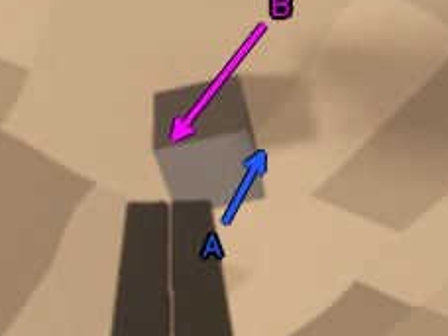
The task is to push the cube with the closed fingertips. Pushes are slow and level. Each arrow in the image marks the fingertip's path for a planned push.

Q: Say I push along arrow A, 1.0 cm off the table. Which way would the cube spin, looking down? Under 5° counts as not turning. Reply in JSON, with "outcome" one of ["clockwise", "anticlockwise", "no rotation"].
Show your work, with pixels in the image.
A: The push goes from (225, 221) to (261, 154).
In the image, it goes mostly up.
The center of mass is at (208, 144). Projected to the push's height, it's at (207, 139).
The push's line passes right of the center of mass.
Pushing up, right of the center of mass, turns it counterclockwise.
Answer: {"outcome": "anticlockwise"}
